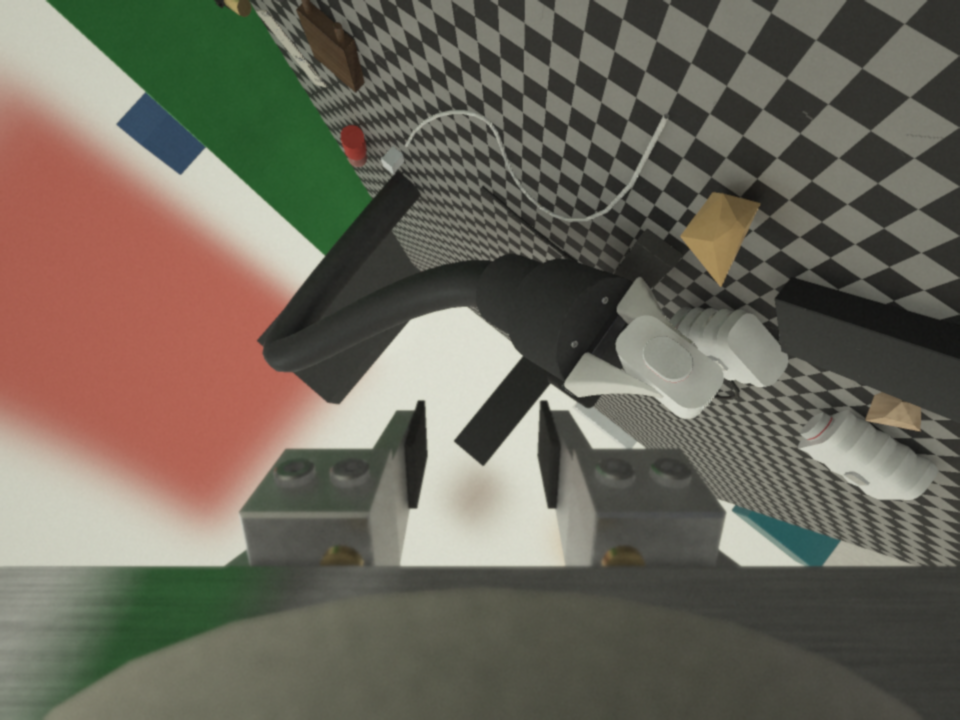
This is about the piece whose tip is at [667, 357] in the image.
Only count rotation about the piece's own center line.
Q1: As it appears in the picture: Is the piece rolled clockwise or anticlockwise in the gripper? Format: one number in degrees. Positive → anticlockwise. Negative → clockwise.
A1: -8
